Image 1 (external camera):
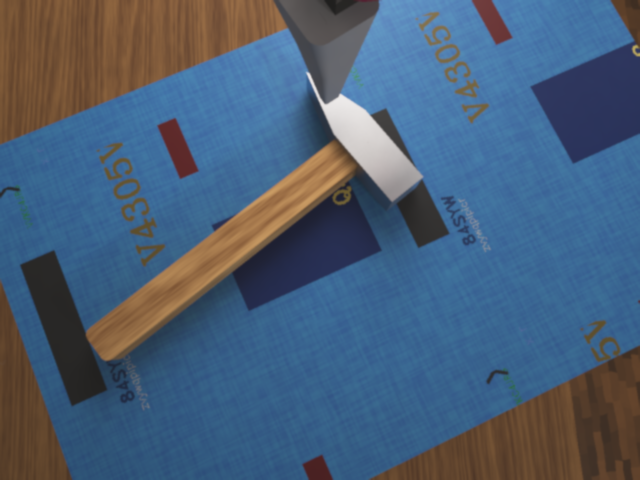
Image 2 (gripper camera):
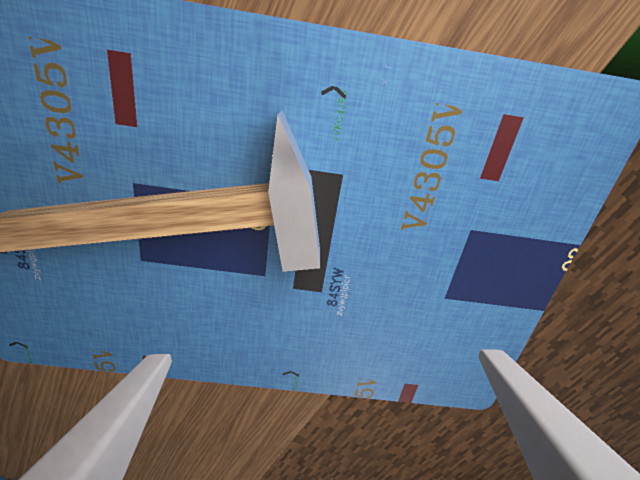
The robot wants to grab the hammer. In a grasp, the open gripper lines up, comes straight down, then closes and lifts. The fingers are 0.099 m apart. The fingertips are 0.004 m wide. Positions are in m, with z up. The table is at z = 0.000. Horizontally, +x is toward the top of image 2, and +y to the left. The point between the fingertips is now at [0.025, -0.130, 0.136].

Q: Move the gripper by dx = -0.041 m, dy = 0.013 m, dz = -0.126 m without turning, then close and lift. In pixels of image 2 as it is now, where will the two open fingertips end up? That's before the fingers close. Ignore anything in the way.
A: [234, 266] and [372, 264]

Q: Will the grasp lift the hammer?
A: No

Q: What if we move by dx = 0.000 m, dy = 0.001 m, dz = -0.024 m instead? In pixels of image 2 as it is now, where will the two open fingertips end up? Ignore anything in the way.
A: [192, 310] and [448, 306]

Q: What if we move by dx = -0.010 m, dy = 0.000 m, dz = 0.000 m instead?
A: [177, 380] and [472, 377]

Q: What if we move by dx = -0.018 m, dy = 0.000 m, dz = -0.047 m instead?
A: [218, 311] and [428, 308]

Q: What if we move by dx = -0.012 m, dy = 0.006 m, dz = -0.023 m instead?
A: [185, 335] and [434, 332]
